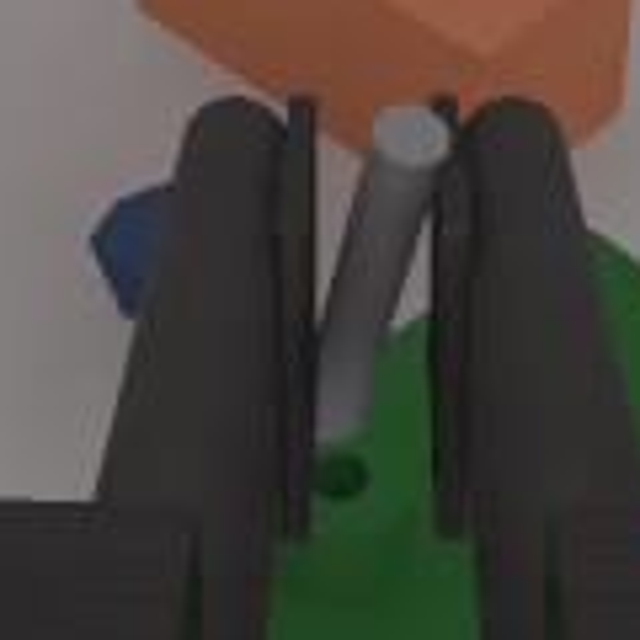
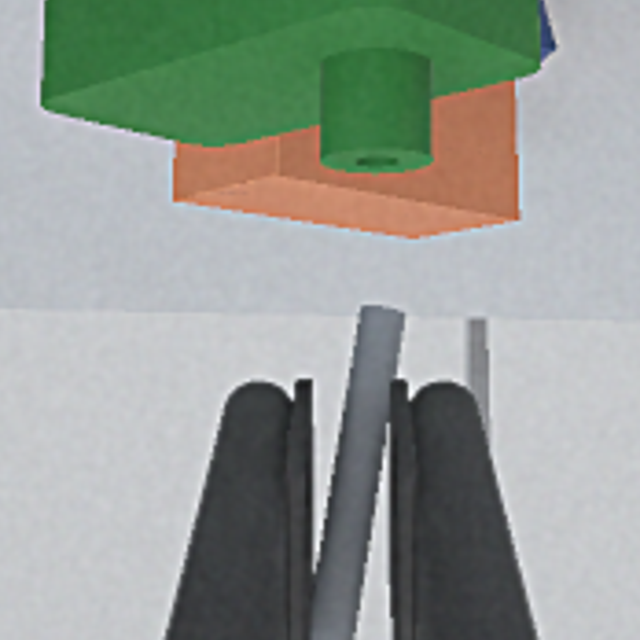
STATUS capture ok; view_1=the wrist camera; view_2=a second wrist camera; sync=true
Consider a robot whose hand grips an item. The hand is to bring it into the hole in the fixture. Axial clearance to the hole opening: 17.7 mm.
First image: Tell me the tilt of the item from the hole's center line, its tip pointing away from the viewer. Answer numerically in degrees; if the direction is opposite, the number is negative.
+7.3
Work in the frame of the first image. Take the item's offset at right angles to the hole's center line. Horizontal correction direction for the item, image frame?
right
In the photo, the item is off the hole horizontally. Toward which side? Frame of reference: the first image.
The left side
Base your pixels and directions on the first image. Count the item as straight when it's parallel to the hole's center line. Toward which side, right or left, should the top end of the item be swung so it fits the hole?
left
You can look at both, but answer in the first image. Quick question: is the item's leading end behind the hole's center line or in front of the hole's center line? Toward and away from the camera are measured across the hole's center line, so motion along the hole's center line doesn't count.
In front
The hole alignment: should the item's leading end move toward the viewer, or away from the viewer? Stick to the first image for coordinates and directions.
Away
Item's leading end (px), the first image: [328, 414]
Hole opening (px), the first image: [339, 475]
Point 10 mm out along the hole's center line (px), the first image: [336, 403]
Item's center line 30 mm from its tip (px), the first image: [399, 174]
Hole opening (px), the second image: [376, 161]
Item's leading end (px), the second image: [383, 311]
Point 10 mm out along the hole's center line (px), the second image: [377, 249]
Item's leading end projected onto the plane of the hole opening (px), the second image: [381, 146]
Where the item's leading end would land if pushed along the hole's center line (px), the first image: [333, 545]
